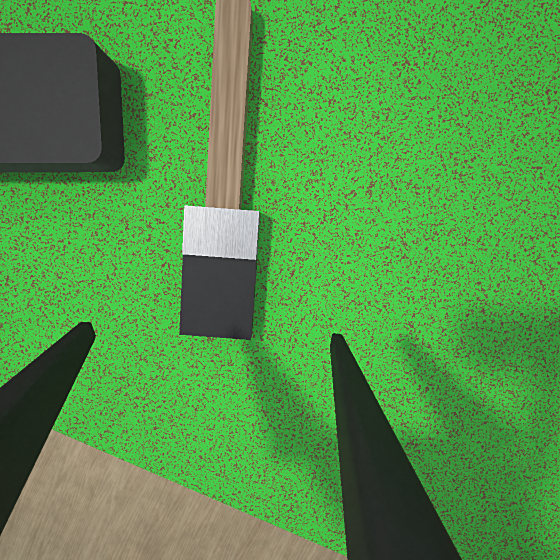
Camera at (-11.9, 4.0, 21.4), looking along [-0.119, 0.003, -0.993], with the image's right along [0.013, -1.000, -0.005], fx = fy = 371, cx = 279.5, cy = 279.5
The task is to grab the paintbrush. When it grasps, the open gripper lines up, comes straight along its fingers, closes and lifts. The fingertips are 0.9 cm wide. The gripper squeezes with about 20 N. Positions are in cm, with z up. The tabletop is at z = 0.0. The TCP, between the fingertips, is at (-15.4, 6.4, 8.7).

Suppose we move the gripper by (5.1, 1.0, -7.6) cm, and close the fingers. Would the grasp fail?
No

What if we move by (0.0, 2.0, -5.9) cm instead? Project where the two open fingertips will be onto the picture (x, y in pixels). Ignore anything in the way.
(112, 299) and (275, 307)

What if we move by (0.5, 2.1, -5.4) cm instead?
(105, 290) and (274, 298)
